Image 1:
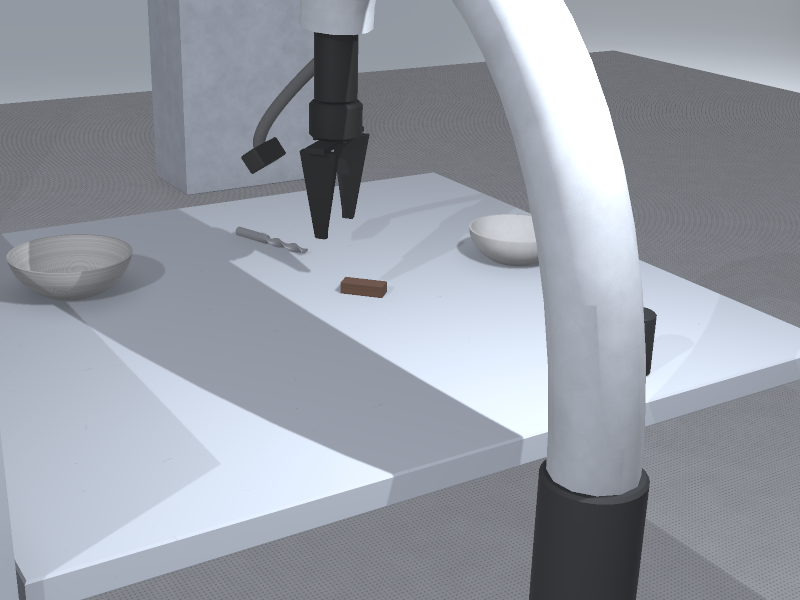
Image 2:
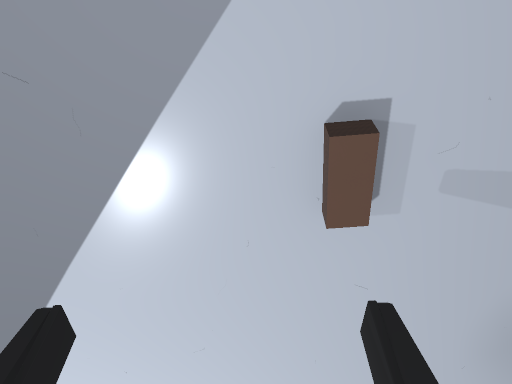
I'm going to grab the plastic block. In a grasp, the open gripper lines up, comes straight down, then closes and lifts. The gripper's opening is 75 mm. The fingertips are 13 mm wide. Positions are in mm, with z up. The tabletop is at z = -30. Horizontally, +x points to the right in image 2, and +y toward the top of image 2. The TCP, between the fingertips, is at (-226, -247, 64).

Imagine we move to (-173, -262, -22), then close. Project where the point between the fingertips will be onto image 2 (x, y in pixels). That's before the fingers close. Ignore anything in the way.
(344, 179)

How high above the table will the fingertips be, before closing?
8 mm

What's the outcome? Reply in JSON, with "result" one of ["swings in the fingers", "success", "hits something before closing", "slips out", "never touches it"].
{"result": "success"}
